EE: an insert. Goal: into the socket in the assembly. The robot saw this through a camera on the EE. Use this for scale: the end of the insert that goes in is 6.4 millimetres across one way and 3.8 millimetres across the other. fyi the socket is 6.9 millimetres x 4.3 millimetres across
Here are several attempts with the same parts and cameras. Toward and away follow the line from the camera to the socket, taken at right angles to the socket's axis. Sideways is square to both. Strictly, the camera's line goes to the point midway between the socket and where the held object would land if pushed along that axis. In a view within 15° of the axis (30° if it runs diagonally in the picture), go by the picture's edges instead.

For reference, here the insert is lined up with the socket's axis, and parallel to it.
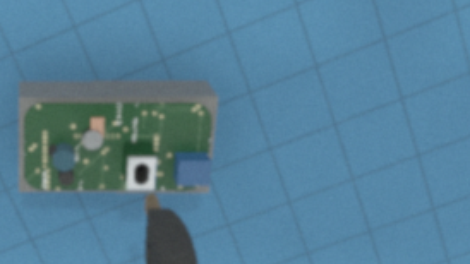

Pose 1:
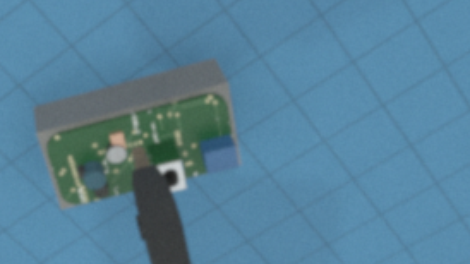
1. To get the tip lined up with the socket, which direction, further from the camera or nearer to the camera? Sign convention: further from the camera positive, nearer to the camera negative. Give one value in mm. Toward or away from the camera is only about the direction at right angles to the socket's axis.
30.2
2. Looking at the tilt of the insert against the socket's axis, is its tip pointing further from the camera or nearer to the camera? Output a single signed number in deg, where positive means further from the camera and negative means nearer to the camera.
0
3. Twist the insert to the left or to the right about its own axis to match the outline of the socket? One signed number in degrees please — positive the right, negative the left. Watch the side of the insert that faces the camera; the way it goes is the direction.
0
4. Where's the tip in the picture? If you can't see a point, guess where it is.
(138, 154)
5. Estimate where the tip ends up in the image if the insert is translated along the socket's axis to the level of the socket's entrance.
(125, 110)

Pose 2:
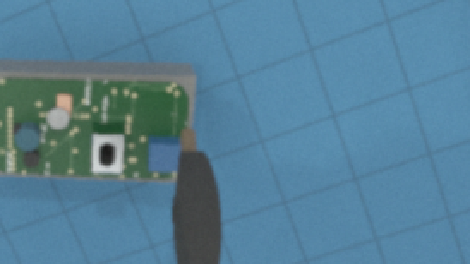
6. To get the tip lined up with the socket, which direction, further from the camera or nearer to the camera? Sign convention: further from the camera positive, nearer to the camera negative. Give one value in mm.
5.0
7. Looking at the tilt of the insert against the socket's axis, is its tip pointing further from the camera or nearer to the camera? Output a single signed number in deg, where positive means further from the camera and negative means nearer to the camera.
-19
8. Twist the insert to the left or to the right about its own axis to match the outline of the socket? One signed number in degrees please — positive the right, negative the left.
0
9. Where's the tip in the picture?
(187, 136)
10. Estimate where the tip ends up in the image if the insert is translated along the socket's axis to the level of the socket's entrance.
(185, 128)

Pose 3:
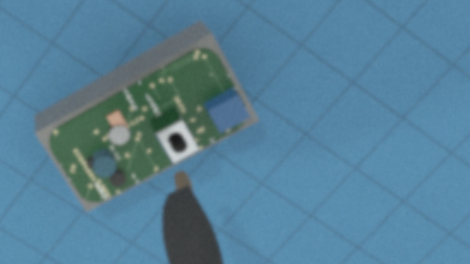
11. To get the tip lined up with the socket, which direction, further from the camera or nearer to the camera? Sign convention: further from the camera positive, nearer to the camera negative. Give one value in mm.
-1.8
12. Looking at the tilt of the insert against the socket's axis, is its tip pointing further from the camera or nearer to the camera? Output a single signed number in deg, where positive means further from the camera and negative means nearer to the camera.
-2
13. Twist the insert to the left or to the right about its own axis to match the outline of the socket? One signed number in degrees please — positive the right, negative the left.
0
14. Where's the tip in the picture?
(182, 179)
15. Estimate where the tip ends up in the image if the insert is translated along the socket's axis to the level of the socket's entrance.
(170, 151)

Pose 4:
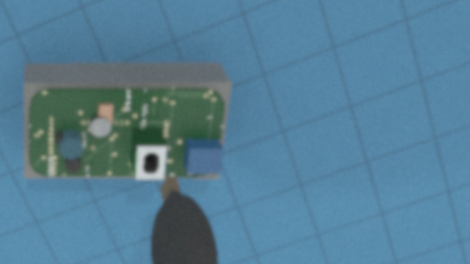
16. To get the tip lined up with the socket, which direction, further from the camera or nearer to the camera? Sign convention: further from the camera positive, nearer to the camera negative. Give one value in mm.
0.4
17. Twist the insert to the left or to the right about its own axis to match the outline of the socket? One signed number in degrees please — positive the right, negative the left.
-24
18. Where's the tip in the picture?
(169, 184)
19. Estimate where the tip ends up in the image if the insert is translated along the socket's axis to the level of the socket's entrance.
(161, 159)

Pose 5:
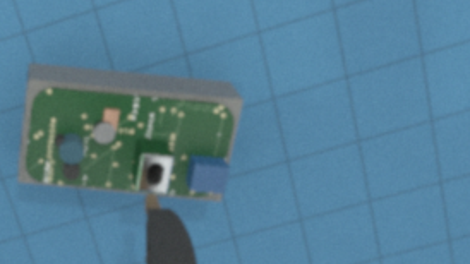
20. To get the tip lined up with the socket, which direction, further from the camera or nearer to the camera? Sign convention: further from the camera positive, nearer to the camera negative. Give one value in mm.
-7.2
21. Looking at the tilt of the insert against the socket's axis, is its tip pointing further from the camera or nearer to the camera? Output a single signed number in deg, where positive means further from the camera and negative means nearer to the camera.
0
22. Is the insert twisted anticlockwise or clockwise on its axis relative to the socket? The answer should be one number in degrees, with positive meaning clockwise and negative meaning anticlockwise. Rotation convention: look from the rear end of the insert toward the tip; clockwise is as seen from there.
-8
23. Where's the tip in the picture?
(151, 203)
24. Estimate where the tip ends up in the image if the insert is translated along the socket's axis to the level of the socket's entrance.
(149, 199)

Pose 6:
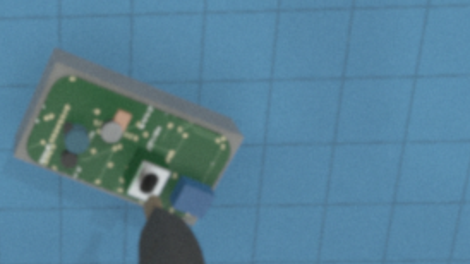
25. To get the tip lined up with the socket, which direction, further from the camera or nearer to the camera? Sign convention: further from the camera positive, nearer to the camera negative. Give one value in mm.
-1.3
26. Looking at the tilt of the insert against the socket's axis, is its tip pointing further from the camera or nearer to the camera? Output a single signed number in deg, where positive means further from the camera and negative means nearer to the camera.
0
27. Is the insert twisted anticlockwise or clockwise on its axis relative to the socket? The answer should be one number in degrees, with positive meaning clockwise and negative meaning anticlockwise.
0
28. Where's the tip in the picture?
(151, 203)
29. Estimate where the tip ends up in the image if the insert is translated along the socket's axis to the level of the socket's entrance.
(146, 188)

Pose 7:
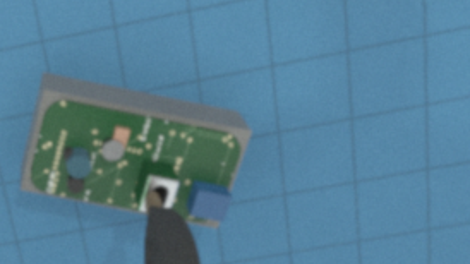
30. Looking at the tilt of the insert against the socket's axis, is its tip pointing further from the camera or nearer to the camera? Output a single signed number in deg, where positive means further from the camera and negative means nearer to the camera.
0
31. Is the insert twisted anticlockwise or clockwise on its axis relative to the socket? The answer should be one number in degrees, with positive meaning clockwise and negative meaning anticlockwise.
-7
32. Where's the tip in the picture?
(151, 201)
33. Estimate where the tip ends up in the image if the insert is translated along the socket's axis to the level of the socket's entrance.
(150, 198)
